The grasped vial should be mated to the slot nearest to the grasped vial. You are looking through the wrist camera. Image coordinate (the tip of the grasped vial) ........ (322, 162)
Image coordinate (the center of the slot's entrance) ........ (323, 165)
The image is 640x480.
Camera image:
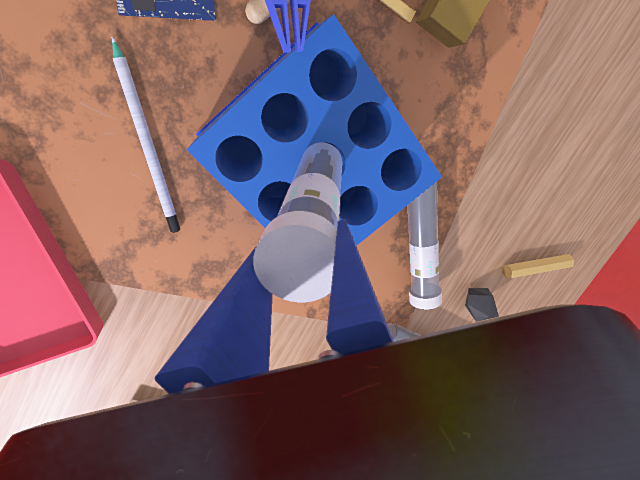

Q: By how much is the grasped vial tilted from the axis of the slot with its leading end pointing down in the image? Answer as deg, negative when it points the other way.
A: -4

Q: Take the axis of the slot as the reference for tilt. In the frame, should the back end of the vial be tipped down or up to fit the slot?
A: up

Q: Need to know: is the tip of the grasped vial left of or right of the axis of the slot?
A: left

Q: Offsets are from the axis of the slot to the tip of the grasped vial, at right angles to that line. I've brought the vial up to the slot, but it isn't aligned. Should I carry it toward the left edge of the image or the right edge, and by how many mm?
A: The right edge, 2.0 mm

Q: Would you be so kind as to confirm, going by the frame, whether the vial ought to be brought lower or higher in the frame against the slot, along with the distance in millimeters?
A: Lower, 2.8 mm

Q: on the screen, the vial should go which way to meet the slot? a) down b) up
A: a

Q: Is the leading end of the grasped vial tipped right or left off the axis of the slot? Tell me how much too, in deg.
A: 13° right

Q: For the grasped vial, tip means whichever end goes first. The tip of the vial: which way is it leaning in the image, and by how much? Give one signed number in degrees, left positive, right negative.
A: -13°

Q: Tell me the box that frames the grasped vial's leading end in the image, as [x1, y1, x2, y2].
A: [303, 144, 340, 180]

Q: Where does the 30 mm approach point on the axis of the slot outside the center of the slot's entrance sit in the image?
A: (332, 175)

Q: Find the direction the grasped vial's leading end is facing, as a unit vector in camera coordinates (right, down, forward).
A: [0.07, -0.46, 0.88]

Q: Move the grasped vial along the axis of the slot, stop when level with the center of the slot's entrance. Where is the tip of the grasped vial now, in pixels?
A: (320, 161)

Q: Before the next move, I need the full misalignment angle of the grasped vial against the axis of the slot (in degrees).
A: 14
